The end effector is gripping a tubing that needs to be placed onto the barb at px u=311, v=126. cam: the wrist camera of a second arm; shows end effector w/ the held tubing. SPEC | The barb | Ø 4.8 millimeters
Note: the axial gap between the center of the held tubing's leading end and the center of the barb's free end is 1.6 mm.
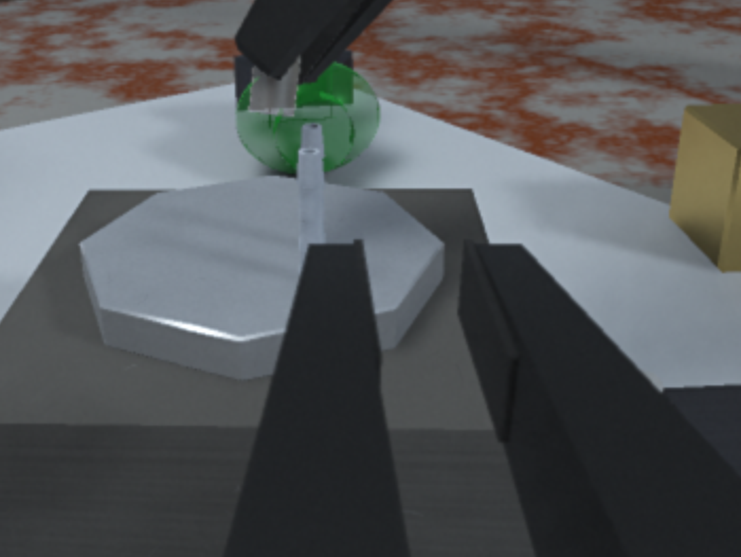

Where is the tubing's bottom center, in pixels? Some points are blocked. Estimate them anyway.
(271, 114)
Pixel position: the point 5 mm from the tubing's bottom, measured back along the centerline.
(274, 88)
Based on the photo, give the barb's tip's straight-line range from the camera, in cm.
18.0 cm
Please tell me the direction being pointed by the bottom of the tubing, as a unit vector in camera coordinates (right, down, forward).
[-0.12, 0.99, 0.08]
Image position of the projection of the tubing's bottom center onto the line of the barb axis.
(311, 118)
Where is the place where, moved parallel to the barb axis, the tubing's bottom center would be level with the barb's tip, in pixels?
(271, 121)
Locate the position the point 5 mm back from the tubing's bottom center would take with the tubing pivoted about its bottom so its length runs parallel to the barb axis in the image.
(270, 89)
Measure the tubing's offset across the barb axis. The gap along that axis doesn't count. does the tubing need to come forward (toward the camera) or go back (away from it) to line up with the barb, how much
forward, 3 mm
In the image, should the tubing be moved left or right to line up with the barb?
Right
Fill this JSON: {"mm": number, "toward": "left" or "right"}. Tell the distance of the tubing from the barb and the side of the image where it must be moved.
{"mm": 8, "toward": "right"}
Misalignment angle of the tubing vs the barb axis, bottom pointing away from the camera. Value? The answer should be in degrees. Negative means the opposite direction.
-19
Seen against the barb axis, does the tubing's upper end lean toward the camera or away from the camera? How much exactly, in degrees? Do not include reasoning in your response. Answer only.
Away, 19°
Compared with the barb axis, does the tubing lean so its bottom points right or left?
Left
